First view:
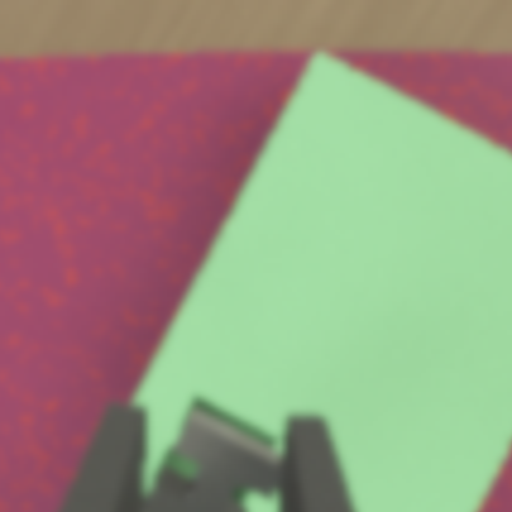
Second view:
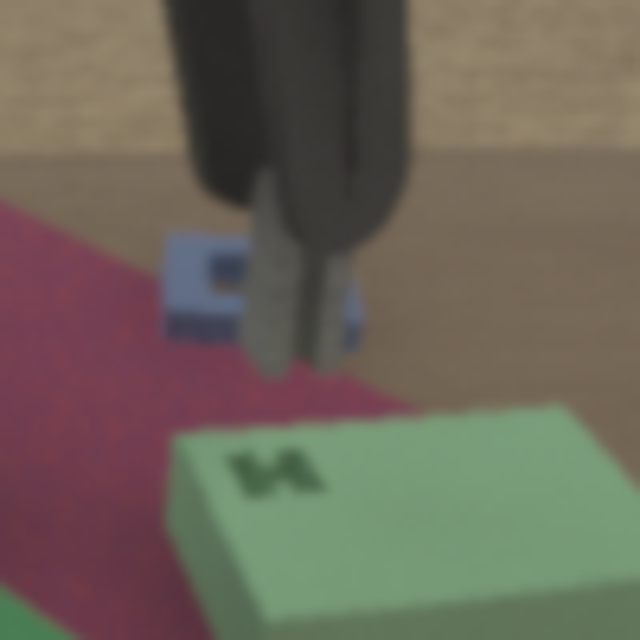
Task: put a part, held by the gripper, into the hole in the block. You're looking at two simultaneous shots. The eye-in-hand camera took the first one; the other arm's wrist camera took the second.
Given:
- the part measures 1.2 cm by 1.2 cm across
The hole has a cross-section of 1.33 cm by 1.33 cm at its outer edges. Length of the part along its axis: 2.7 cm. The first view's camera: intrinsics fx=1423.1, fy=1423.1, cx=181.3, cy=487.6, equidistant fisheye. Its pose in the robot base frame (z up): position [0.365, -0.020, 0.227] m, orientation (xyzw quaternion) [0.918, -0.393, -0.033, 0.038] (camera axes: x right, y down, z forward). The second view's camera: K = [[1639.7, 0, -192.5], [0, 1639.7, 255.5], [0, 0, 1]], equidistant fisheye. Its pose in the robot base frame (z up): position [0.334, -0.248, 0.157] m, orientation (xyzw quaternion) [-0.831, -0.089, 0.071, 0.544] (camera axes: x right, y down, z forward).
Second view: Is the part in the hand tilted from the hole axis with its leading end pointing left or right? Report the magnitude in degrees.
left, 0.1 degrees

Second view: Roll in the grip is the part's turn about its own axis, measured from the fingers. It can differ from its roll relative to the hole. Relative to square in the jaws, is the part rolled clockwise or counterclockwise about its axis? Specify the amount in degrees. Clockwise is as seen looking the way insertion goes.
clockwise, 24.2 degrees
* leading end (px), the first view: (213, 471)
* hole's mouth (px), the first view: (215, 458)
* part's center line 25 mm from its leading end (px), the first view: (211, 490)
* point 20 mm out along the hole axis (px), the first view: (214, 470)
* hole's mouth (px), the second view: (275, 472)
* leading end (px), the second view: (288, 356)
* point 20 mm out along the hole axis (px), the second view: (289, 356)
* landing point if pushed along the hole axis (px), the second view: (274, 472)
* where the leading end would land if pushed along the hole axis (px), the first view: (214, 459)

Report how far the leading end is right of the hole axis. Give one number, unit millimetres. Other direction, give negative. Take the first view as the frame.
-0.1
